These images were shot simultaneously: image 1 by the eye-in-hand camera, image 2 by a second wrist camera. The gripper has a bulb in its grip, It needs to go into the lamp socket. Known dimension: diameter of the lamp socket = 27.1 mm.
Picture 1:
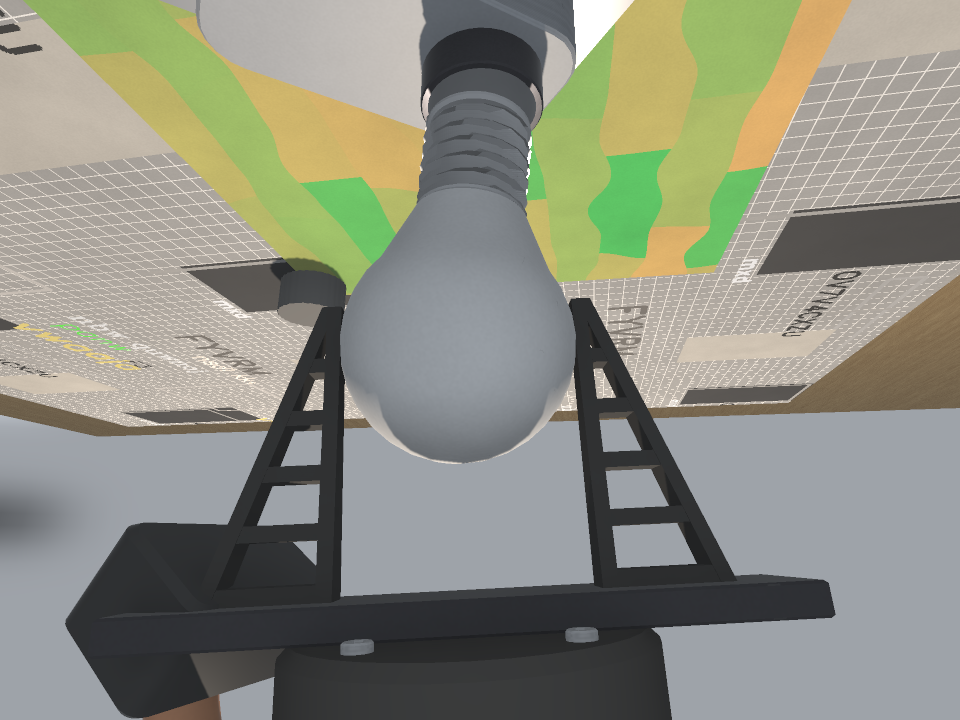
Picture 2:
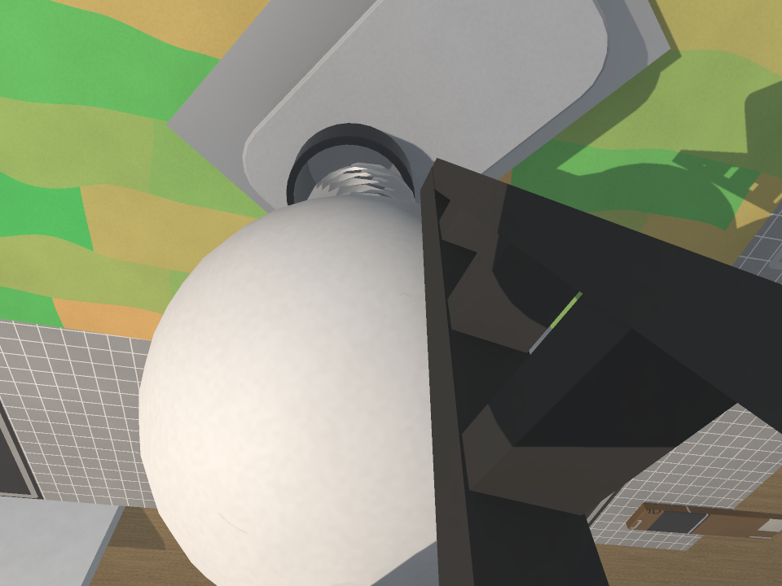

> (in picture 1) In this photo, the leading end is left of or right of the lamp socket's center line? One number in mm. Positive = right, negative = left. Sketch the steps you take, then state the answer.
Leading end at (479, 127), lamp socket at (481, 110)
Gap along the axis ≈ 7.6 mm
Pushed straight in, it lands at (479, 101)
Its miss has a component of 2.6 px left
Scale that way ≈ 4.04 px/mm
Offset = 2.6 / 4.04 = 0.6 mm
Answer: -0.6

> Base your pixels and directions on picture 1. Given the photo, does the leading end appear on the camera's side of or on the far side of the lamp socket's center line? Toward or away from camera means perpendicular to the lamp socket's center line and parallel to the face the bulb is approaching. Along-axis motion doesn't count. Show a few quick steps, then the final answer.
Picture 1: leading end at (479, 127), lamp socket at (481, 110)
Picture 2: leading end at (362, 217), lamp socket at (350, 200)
Let g be the gap along the axis, d the offset away from picture 1's camera, and s the offset to the right in picture 1
s ≈ -0.6 mm
In picture 1 it looks 3.7 mm out along the axis: 0.75 g + 0.66 d = 3.7
In picture 2 it looks 3.1 mm across the axis (right is positive): -0.98 d - 0.21 s = 3.1
Solving: g = 7.6 mm, d = -3.0 mm
Answer: camera's side
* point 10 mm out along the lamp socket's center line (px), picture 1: (481, 144)
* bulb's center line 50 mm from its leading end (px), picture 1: (461, 319)
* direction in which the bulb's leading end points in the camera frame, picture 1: [0.08, -0.95, 0.31]
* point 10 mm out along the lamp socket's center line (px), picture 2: (348, 220)
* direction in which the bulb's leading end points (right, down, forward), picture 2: [-0.04, -0.53, 0.85]
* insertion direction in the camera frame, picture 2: [-0.02, -0.59, 0.81]
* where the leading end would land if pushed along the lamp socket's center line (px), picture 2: (363, 202)

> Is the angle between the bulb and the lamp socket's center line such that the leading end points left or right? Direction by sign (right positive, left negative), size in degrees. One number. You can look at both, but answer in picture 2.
-1
